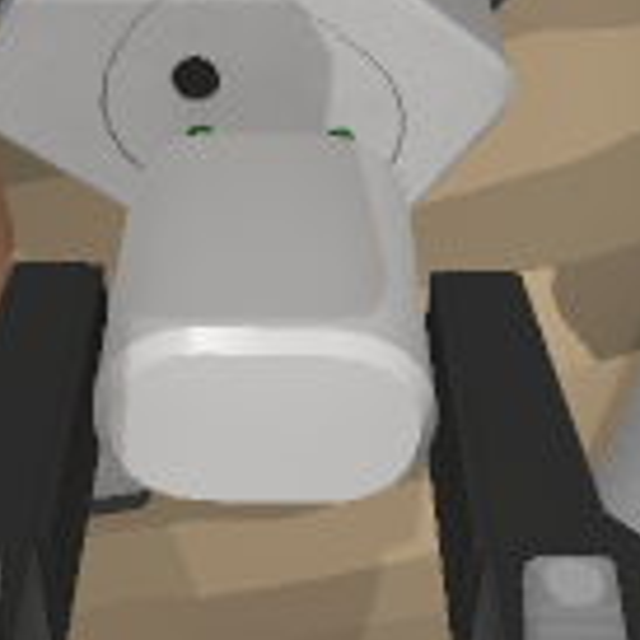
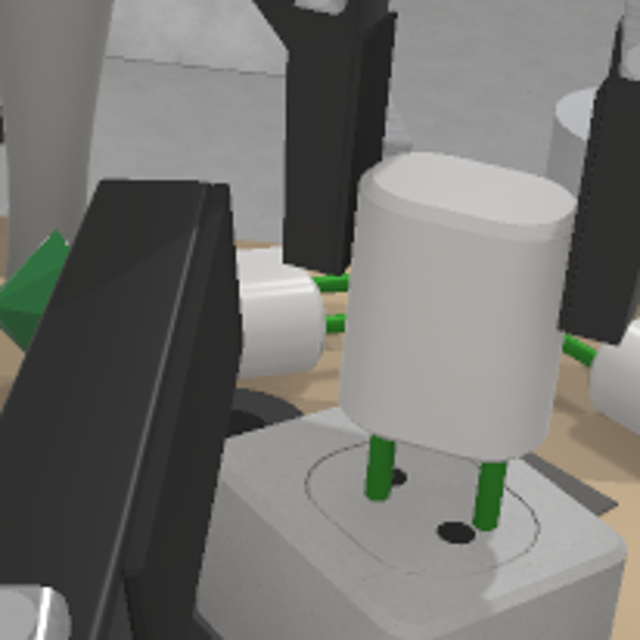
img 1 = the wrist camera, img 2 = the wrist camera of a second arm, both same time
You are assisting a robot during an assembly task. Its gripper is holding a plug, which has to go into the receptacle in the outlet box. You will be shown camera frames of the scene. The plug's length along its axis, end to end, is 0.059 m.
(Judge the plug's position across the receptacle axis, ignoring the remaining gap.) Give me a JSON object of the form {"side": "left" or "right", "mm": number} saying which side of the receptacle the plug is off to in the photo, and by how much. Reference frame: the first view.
{"side": "right", "mm": 2.4}

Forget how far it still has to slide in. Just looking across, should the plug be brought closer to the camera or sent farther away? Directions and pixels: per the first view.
closer

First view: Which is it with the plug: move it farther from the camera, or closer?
Move it closer to the camera, 2.7 mm.

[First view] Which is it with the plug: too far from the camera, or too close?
Too far from the camera, 2.7 mm.

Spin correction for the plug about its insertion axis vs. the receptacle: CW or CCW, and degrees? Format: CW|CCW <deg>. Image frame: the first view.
CW 35
